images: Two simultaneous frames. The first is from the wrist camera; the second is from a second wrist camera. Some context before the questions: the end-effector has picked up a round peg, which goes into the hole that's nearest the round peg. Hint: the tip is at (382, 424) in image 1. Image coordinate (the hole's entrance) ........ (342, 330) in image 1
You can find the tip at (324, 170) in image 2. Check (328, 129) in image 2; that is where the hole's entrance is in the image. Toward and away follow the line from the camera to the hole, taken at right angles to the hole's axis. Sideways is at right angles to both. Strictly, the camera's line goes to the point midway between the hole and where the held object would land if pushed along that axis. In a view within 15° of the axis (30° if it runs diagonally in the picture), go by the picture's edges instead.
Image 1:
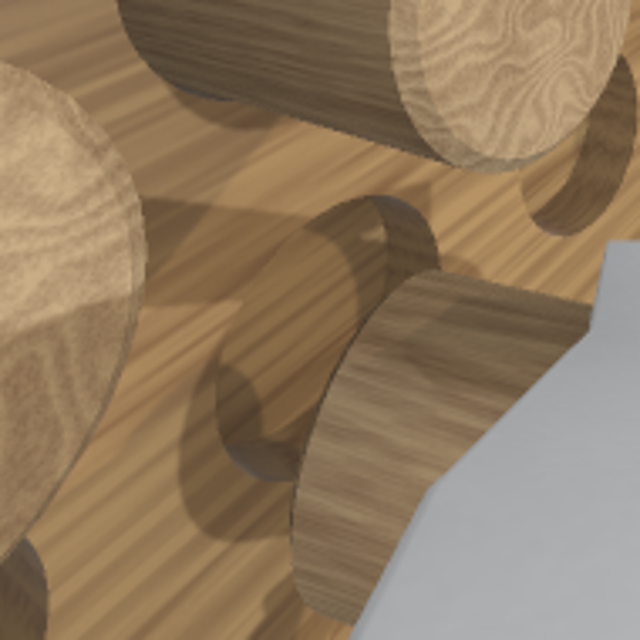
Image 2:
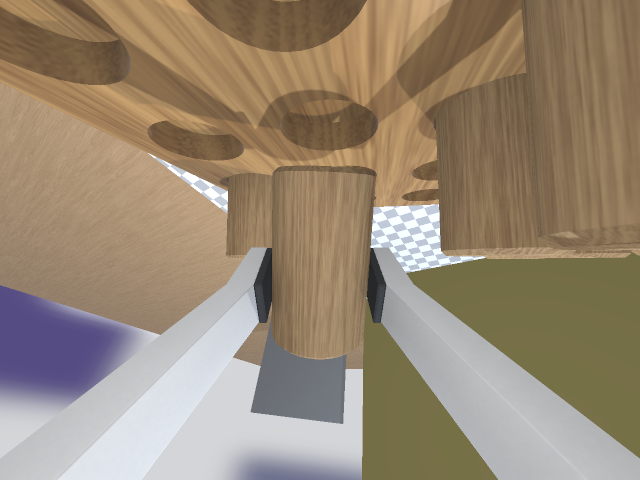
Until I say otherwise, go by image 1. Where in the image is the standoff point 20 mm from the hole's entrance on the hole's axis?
(455, 387)
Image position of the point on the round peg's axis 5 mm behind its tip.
(423, 435)
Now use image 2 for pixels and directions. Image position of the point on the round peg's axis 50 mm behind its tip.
(318, 324)
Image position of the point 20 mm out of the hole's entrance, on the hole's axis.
(328, 189)
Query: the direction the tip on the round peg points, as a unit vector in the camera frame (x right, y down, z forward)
[0.04, -0.98, -0.18]
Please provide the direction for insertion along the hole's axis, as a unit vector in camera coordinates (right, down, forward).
[0.00, -1.00, 0.08]
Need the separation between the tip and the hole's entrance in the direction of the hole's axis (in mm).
16.3 mm
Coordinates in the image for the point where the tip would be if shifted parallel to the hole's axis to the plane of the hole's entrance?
(324, 118)
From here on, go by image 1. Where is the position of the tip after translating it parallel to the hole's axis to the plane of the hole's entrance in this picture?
(292, 372)
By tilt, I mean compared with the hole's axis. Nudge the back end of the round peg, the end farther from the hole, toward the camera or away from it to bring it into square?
Toward the camera
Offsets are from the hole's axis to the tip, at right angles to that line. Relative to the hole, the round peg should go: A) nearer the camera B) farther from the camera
B
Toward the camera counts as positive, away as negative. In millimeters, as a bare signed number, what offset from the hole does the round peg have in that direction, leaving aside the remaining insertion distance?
3.7
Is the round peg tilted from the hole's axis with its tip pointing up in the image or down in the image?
down
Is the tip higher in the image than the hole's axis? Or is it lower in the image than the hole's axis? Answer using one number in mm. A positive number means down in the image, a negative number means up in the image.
5.9
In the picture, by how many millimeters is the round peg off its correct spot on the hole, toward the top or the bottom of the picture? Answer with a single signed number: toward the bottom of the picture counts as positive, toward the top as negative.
+5.9 mm
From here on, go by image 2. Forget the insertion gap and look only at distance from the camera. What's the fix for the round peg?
Move it away from the camera.
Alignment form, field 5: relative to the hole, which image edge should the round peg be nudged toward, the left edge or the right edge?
Right edge
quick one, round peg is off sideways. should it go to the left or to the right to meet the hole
to the right
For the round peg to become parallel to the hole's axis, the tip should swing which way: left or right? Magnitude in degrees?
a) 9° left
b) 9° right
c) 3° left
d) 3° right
c
